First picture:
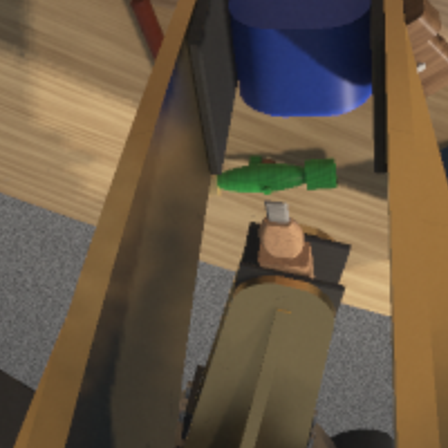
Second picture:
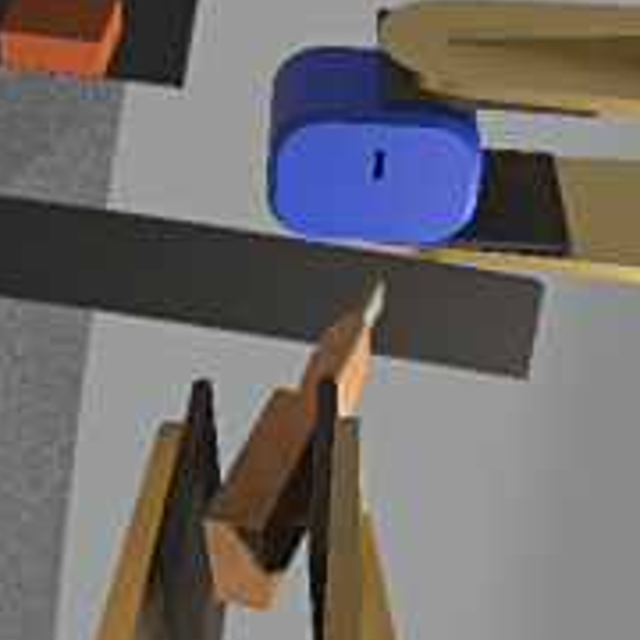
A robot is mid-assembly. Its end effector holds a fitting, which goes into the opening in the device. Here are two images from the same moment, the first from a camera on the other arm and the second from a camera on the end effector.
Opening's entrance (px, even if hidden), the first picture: (289,69)
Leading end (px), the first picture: (275,203)
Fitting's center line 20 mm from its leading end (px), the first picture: (283,246)
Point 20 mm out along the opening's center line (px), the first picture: (298,165)
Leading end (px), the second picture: (379,291)
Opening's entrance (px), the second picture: (379,164)
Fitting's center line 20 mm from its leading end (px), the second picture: (314,413)
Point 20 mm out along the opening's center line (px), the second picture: (384,268)
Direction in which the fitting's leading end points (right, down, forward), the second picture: [0.28, -0.69, 0.67]
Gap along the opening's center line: 29.9 mm
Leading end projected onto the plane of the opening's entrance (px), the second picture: (373,130)
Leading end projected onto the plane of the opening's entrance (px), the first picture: (258,65)
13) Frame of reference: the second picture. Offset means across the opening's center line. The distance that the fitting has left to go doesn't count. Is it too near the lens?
Yes
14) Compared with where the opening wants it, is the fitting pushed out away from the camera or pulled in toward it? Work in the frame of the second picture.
Pulled in
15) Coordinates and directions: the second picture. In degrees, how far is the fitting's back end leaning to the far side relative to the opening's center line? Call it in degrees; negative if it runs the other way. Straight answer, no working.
-4
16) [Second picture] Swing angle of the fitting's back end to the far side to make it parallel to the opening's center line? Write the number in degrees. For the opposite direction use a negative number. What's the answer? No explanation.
4
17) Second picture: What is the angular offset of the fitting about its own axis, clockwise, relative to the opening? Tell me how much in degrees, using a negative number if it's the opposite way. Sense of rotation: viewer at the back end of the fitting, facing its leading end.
-5
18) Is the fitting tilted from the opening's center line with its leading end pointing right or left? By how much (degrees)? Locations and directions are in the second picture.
Right, 19°
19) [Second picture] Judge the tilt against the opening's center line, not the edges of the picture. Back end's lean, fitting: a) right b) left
b
